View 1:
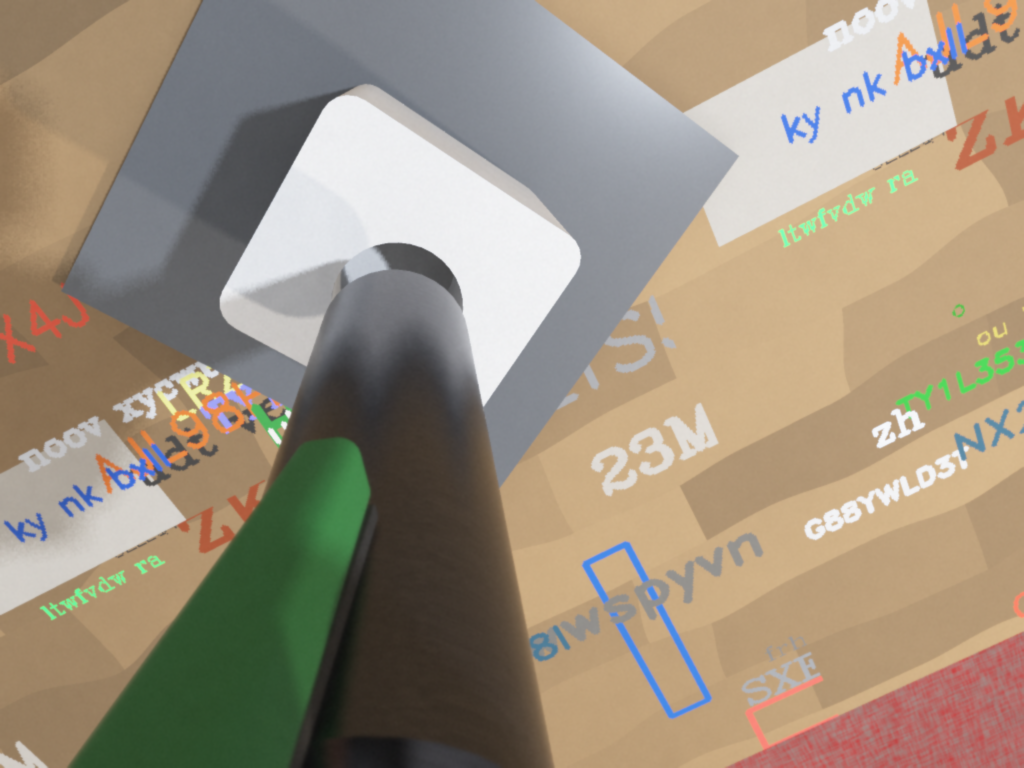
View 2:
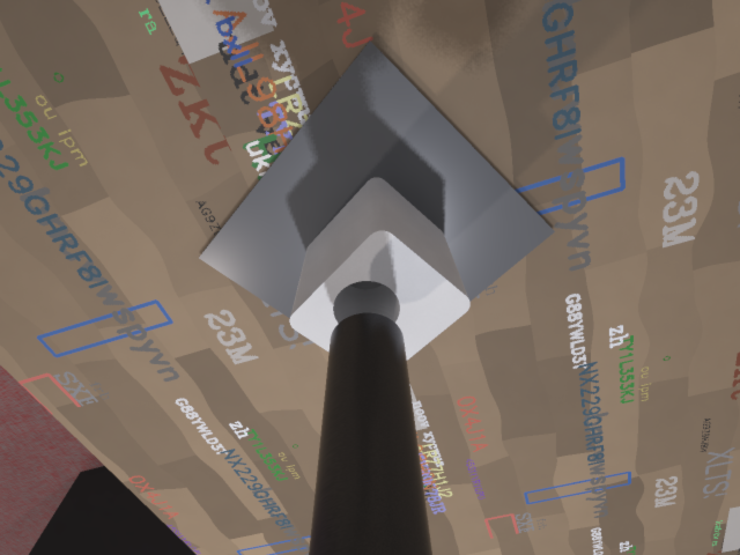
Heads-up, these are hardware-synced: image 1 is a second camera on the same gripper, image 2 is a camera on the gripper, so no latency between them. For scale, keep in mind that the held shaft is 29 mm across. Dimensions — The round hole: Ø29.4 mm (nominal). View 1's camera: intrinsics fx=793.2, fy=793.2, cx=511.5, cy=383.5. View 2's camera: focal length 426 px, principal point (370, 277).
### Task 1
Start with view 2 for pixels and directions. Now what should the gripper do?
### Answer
It's lined up and straight, so push it straight in.
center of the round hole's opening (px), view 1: (397, 307)
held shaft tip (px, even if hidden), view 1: (395, 338)
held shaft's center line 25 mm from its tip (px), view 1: (392, 386)
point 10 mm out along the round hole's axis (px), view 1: (396, 321)
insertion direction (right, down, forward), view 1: [-0.11, -0.38, 0.92]
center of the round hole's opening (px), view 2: (366, 309)
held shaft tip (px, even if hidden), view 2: (366, 339)
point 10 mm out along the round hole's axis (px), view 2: (366, 323)
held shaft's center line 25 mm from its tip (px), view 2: (367, 385)
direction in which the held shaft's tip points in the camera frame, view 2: [-0.02, -0.51, 0.86]
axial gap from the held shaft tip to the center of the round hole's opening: 20.8 mm
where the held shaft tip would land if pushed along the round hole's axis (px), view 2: (366, 309)
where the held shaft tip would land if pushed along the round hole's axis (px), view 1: (397, 307)
